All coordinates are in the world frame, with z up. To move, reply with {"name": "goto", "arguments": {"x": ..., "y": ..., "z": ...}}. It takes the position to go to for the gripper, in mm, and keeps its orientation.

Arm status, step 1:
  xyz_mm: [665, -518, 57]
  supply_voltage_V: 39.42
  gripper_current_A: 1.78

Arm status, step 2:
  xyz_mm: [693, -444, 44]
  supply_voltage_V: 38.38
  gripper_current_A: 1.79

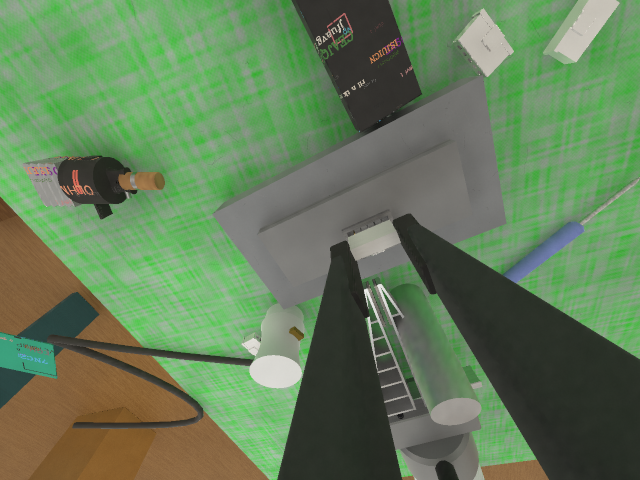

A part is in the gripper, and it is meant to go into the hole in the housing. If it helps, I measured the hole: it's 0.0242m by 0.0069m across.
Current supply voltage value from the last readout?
38.38 V

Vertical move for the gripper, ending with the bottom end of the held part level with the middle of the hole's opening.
{"name": "goto", "arguments": {"x": 693, "y": -444, "z": 39}}
